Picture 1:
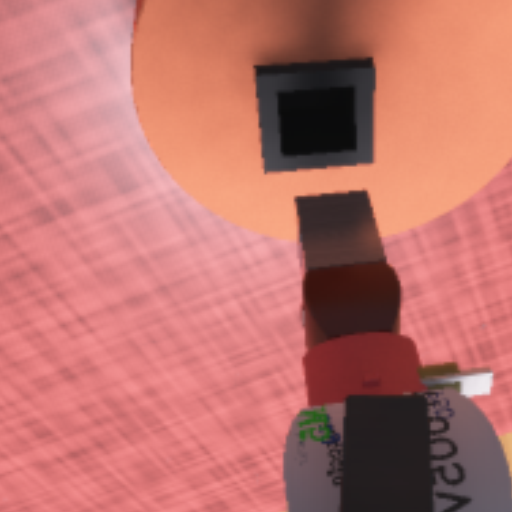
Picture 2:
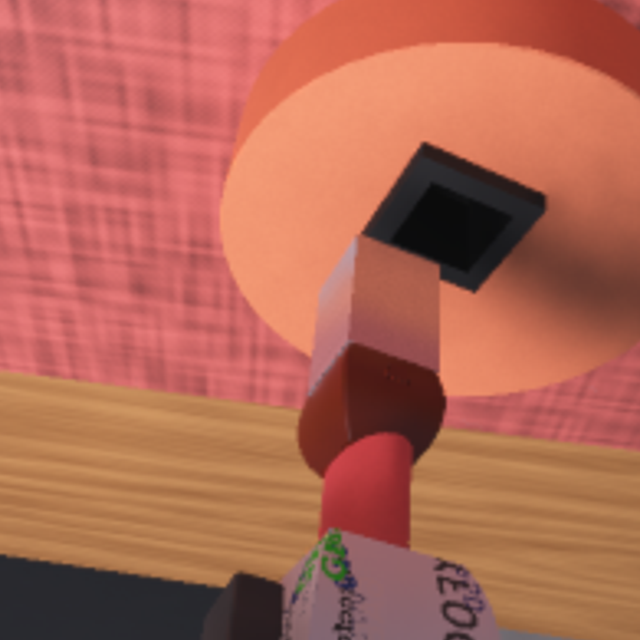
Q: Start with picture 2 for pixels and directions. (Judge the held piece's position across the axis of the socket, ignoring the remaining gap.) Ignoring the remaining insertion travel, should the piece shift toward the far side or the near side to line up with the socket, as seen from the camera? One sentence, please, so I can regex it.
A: It should shift toward the far side.
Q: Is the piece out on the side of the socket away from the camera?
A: No
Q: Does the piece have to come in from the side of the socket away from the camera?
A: No
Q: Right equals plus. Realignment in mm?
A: 10.8 mm
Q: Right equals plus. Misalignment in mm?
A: -10.8 mm
